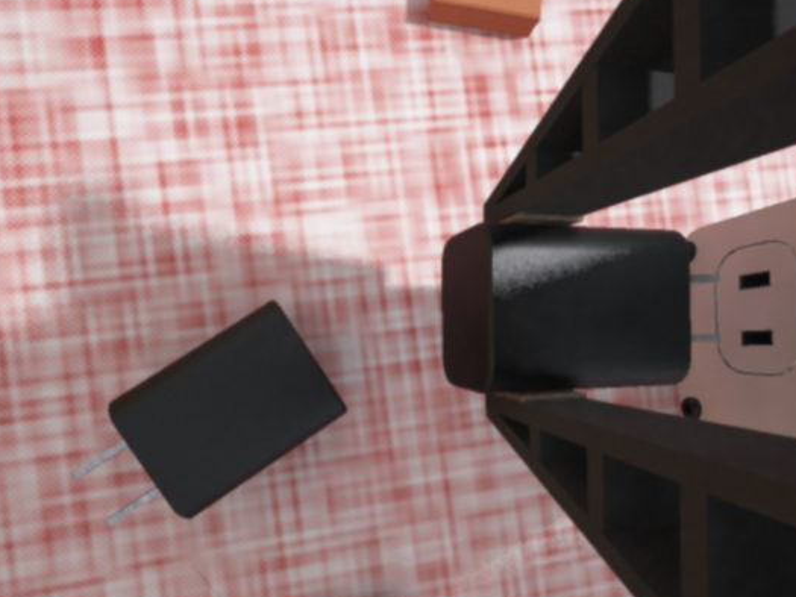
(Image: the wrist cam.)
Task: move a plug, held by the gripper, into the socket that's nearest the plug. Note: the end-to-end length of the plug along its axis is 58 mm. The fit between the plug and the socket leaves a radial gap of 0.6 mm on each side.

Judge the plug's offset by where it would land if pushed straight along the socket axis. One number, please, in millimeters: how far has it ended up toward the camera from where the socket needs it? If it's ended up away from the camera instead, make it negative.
-0.6 mm
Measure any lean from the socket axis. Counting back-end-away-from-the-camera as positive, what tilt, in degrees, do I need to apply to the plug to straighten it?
5 degrees
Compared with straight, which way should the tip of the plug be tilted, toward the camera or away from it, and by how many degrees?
Toward the camera, 5°
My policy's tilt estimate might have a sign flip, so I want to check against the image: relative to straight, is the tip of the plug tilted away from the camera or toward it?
The tip is tilted away from the camera.
